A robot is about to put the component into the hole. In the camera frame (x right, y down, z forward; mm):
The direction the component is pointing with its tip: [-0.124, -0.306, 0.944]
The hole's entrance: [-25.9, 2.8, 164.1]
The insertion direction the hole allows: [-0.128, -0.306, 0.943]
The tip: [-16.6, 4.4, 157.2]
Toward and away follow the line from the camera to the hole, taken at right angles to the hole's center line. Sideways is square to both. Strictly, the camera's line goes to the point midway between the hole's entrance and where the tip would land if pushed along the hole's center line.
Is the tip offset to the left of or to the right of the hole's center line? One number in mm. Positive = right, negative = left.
+8.2
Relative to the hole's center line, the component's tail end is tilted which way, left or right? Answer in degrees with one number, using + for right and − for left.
0
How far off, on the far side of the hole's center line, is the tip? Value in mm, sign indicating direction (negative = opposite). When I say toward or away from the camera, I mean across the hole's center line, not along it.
-0.8
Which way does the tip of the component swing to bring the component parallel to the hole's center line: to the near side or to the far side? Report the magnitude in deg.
0 degrees
